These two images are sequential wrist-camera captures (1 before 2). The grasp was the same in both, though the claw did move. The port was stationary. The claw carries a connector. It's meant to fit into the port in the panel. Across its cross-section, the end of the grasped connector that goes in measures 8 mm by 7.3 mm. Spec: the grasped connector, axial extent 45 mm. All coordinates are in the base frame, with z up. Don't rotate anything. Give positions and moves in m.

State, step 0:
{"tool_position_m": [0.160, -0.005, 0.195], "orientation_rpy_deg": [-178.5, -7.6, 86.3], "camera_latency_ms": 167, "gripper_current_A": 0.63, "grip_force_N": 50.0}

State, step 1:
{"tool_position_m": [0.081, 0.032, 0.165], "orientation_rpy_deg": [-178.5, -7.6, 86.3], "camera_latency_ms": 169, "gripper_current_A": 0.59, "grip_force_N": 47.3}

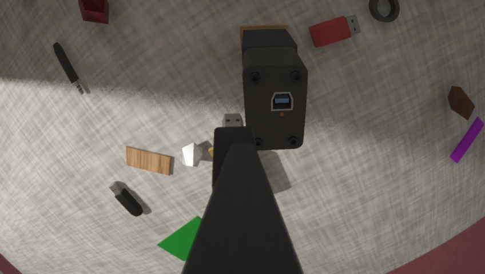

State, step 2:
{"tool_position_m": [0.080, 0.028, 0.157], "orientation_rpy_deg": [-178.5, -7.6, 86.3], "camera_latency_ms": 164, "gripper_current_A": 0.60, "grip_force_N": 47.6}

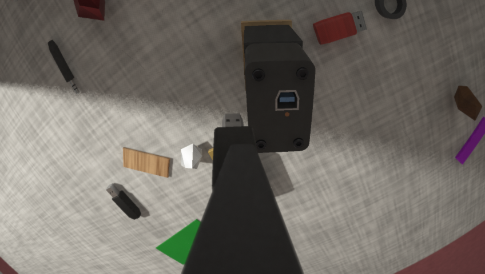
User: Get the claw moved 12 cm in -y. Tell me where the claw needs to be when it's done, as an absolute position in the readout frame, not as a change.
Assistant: [0.080, -0.092, 0.157]
